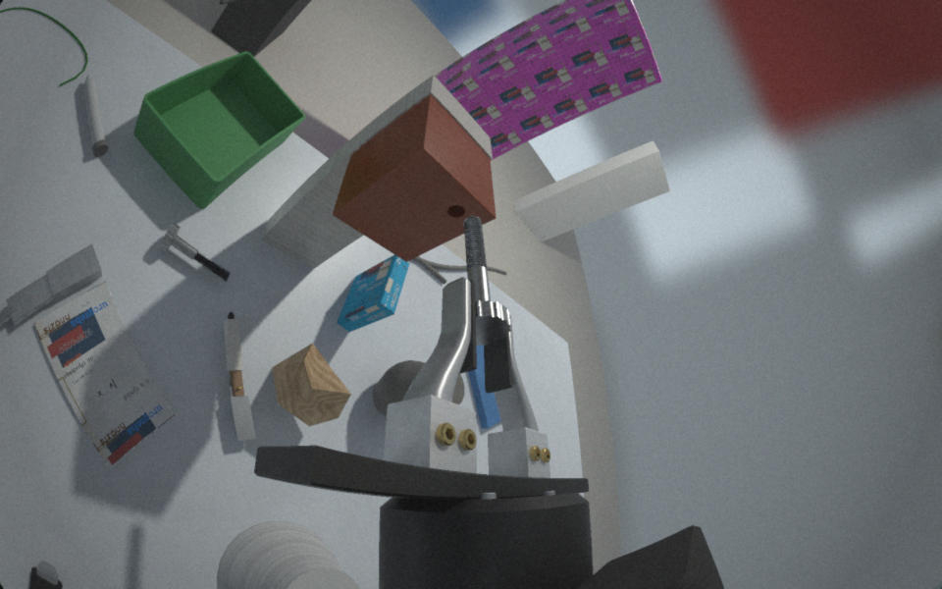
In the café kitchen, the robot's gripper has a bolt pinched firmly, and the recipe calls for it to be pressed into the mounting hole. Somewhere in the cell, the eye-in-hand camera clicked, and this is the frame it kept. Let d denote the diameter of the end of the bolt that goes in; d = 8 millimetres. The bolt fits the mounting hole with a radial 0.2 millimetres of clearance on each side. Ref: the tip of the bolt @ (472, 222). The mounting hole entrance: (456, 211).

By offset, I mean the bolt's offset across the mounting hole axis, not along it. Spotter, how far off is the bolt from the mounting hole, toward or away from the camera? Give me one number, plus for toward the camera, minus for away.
+4.9 mm
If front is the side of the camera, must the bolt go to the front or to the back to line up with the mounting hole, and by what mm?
To the back, 4.9 mm.
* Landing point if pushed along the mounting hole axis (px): (471, 203)
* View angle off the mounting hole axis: 47°
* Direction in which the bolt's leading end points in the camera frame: [-0.06, -0.79, 0.61]
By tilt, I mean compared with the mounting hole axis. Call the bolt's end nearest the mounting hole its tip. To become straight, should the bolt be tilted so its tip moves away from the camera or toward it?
It should be tilted so its tip moves toward the camera.
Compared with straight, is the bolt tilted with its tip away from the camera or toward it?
It's tilted with its tip away from the camera.
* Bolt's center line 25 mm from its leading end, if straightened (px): (474, 270)
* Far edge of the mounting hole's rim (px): (456, 217)
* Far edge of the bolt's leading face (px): (472, 228)
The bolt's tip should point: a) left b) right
b
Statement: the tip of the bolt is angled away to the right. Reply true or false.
false
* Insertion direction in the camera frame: [-0.03, -0.87, 0.49]
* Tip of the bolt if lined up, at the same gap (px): (456, 229)
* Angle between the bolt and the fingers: 4°
